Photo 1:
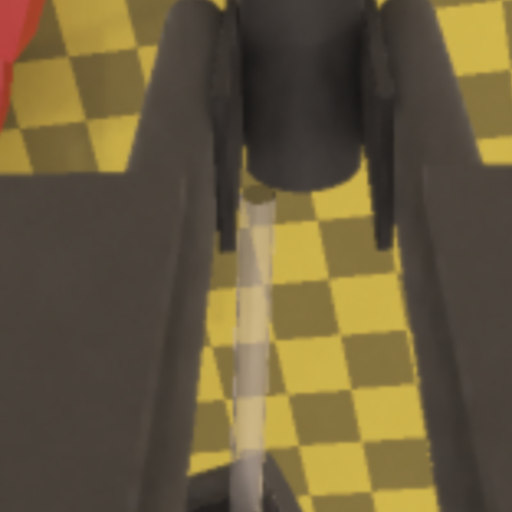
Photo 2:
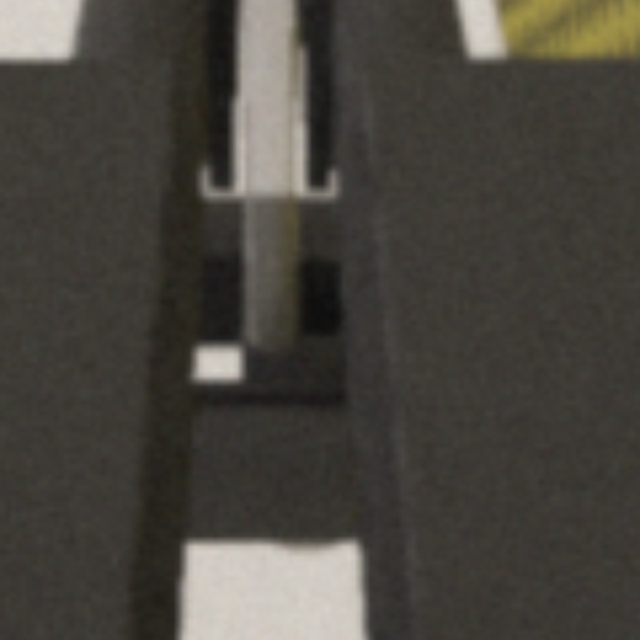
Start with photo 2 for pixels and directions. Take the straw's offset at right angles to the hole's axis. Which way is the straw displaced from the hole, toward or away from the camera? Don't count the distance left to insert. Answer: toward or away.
toward
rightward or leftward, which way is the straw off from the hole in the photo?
leftward
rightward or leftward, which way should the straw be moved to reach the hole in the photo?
rightward
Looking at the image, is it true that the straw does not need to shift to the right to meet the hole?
No
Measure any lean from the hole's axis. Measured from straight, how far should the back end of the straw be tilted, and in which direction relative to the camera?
3°, away from the camera
